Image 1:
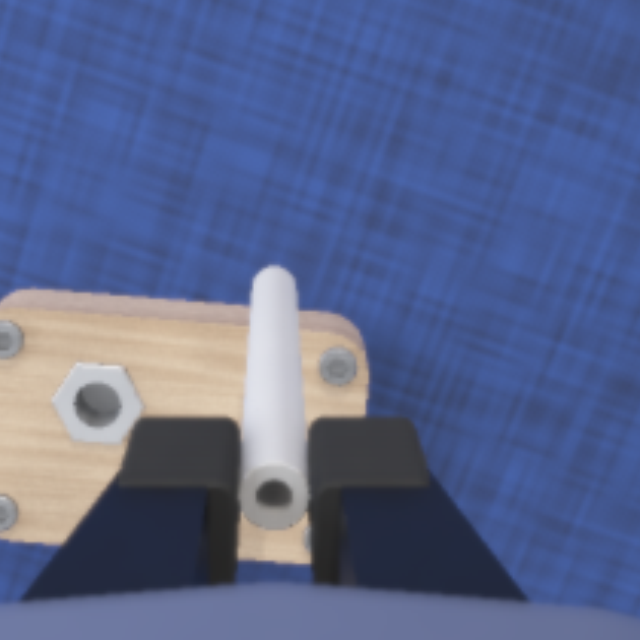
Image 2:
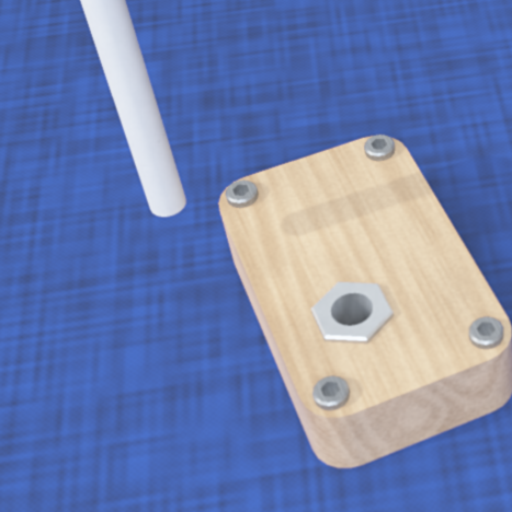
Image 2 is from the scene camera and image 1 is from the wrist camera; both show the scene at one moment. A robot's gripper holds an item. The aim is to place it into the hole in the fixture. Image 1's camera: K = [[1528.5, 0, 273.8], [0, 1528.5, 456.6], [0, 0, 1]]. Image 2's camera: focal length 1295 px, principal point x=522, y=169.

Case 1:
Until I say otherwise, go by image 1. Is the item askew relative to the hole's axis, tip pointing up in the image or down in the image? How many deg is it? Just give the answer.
0°
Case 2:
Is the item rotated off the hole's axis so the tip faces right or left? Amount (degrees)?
Left, 1°
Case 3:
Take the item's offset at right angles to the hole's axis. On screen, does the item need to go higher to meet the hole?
No
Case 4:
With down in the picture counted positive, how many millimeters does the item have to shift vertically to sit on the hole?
23 mm
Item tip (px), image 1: x=274, y=288
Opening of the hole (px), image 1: x=97, y=405
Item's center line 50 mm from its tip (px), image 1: x=274, y=363
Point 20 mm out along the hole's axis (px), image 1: x=81, y=438
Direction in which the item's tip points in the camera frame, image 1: [0.00, -0.30, 0.95]
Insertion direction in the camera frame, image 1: [0.02, -0.30, 0.95]
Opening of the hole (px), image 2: x=351, y=309
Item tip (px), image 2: x=168, y=203
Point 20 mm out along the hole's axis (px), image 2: x=339, y=240
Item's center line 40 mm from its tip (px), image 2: x=116, y=43
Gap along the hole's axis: 15 mm
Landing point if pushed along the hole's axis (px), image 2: x=184, y=254
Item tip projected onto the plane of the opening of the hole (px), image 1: x=275, y=271
